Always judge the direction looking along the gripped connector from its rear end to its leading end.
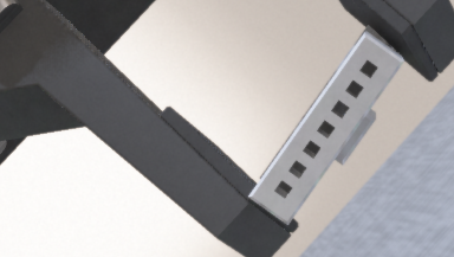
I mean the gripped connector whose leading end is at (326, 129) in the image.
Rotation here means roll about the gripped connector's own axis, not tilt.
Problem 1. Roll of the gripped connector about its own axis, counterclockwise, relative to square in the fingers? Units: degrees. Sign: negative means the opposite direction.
-8
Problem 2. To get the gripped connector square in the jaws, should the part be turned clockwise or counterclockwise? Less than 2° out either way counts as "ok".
Counterclockwise
